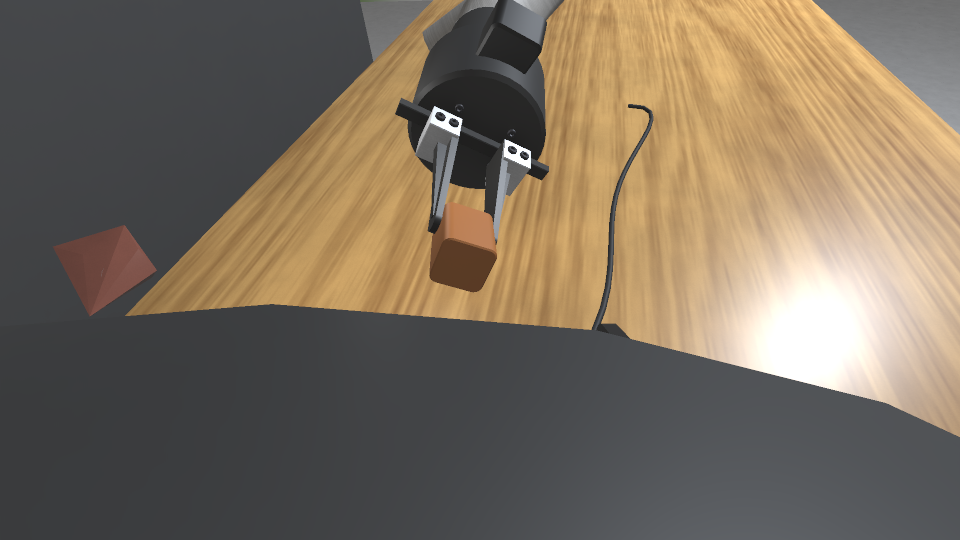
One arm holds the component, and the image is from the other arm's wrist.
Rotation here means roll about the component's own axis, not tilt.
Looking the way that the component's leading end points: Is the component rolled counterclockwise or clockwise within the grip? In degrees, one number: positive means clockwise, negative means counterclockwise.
5
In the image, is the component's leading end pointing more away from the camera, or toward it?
toward
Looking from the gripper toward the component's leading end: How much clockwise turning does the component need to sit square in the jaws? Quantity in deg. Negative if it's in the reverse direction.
-5
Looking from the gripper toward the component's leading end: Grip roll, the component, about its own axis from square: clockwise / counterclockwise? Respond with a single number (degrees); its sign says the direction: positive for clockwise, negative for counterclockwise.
5
